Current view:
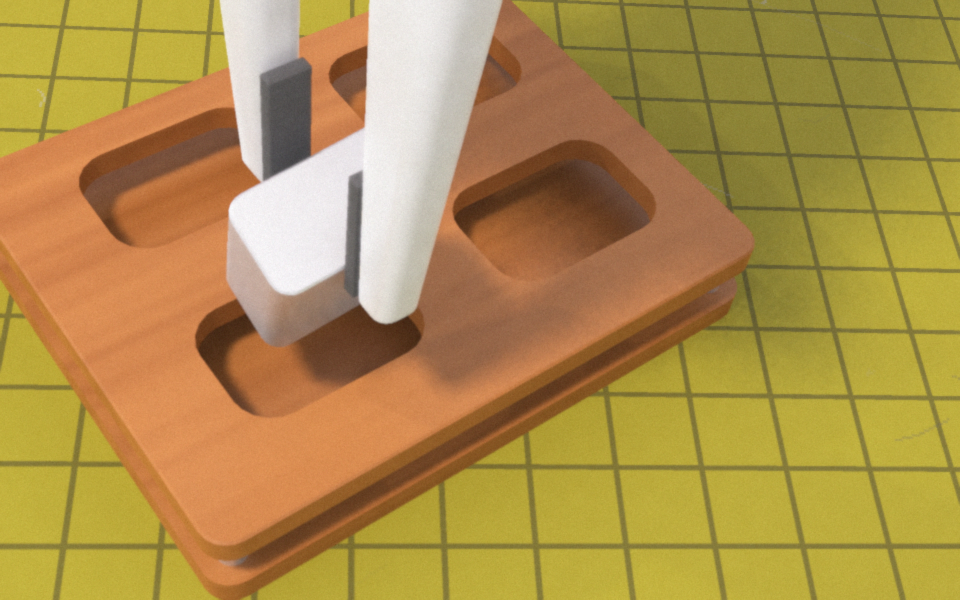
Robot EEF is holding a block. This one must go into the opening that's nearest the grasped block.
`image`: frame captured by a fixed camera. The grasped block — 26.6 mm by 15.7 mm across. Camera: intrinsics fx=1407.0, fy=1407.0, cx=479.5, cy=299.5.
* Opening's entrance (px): (311, 330)
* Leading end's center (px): (319, 269)
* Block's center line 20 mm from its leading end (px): (330, 230)
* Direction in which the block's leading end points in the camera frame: [-0.18, 0.26, 0.95]
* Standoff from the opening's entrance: 10.9 mm
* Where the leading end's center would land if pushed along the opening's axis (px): (318, 312)
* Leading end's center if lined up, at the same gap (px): (311, 288)
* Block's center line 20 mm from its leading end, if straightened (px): (321, 182)
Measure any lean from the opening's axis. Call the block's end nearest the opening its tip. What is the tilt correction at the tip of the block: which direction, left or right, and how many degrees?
Right, 4°
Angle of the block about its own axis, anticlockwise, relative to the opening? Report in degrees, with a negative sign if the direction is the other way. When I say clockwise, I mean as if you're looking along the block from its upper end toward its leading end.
0
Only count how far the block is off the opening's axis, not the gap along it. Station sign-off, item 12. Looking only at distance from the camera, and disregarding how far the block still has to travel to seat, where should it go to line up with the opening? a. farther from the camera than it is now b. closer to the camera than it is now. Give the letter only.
b
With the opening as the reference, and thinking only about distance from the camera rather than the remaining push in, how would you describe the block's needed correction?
Closer to the camera
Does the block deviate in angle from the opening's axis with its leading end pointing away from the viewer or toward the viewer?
Away
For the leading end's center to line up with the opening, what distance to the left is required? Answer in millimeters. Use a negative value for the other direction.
1.2
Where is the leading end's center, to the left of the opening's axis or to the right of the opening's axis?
Right
